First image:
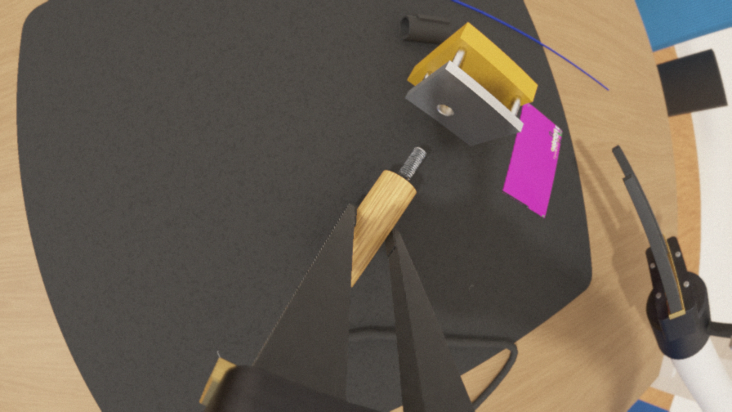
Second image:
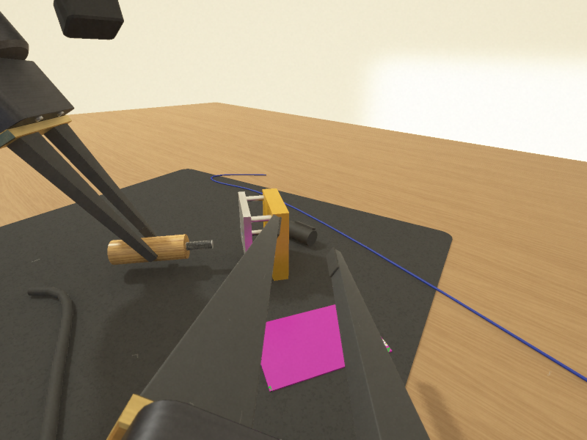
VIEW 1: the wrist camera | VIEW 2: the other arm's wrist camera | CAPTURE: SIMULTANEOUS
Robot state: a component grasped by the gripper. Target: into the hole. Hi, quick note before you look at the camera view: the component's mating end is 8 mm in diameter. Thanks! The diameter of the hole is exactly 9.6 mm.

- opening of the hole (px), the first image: (445, 110)
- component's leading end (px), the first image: (420, 151)
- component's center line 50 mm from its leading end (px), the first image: (372, 222)
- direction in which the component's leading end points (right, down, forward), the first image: [0.56, -0.81, 0.14]
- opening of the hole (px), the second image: (241, 232)
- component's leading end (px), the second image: (212, 244)
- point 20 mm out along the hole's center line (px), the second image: (219, 234)
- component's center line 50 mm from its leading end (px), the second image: (155, 249)
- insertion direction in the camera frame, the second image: [0.97, -0.09, 0.23]
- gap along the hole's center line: 26.8 mm
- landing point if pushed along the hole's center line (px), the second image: (242, 241)
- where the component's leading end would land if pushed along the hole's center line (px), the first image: (438, 114)
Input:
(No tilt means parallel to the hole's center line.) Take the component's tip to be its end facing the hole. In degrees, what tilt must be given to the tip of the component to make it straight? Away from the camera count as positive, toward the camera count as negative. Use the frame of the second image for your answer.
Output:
+7°
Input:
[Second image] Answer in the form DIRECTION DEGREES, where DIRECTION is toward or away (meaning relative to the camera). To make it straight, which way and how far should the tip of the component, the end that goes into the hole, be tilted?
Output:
away 7
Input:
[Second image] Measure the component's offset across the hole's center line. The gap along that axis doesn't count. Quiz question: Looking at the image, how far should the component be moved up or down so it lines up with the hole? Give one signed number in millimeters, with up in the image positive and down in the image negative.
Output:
+7.9 mm
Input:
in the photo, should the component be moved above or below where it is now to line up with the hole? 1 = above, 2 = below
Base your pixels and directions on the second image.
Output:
1
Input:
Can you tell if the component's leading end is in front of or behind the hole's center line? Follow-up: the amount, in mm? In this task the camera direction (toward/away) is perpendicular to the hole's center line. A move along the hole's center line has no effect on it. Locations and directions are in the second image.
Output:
behind, 3.6 mm
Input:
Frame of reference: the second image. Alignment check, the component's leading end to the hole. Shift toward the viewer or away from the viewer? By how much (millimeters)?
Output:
toward, 3.6 mm
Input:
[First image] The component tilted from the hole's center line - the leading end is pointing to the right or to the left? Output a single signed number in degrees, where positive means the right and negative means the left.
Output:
7
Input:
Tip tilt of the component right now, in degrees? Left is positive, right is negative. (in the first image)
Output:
-7°
